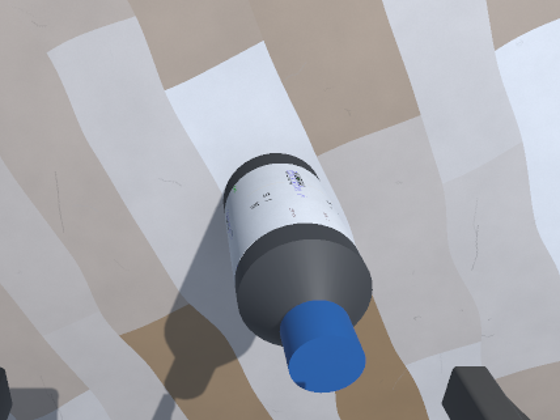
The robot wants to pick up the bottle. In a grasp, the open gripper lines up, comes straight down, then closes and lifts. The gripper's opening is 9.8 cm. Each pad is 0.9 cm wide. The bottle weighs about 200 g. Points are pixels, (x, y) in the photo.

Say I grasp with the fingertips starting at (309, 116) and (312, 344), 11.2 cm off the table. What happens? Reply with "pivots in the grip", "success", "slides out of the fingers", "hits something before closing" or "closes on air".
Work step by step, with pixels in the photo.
Way in: a finger hits the bottle at (339, 386).
Answer: hits something before closing
